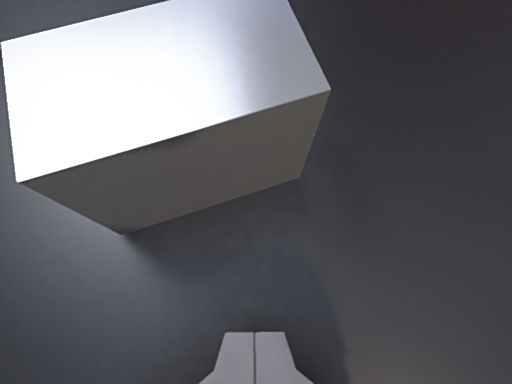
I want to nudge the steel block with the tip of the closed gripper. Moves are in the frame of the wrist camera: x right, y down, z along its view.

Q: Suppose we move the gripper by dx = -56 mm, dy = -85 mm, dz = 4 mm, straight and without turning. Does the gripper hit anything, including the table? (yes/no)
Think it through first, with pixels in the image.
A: Path of the gripper's tip: (254, 344) to (78, 71)
Height above the table: 21 mm to 44 mm
After 52 mm, a finger hits the steel block at (134, 191).
Answer: yes
